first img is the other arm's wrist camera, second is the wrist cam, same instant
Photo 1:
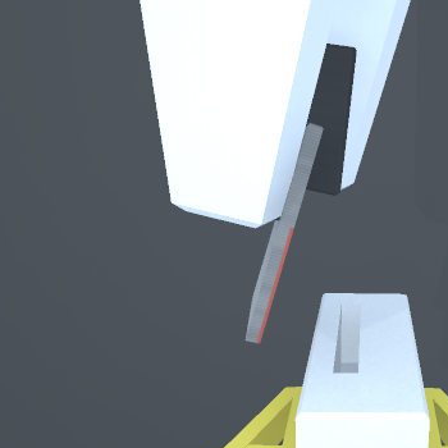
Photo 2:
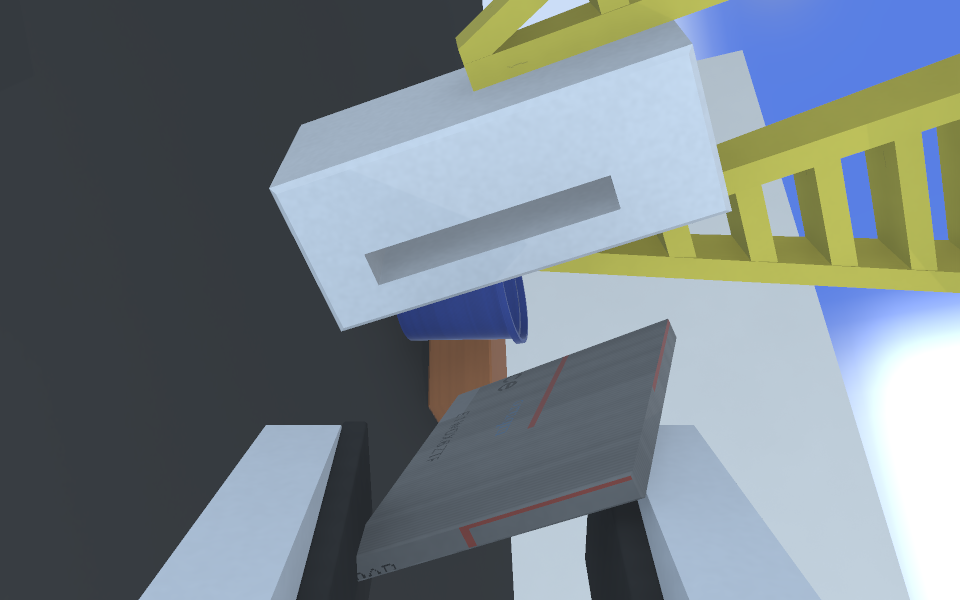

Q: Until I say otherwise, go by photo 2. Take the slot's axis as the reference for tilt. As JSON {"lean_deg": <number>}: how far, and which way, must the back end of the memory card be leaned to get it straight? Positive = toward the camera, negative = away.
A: {"lean_deg": -13}
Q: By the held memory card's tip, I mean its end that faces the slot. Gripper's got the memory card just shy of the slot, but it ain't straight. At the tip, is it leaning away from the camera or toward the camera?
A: Away
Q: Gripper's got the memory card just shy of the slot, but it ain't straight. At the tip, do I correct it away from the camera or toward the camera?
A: Toward
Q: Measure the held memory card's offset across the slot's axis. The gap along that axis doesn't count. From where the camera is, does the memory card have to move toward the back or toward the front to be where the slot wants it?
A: front
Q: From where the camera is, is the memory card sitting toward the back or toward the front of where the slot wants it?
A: back
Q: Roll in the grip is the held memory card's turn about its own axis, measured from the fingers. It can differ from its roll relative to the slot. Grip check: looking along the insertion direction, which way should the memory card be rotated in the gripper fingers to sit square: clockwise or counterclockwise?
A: Clockwise
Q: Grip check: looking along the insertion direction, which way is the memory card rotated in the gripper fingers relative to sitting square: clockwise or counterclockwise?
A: Counterclockwise
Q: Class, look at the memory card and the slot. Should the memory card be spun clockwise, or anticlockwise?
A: clockwise
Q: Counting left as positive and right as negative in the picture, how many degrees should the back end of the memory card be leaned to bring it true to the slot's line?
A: -14°
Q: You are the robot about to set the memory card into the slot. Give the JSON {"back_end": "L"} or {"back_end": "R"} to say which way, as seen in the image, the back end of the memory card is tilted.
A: {"back_end": "L"}
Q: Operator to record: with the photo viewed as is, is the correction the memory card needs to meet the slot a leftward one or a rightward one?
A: Leftward
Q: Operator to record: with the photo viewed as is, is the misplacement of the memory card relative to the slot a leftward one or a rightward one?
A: Rightward
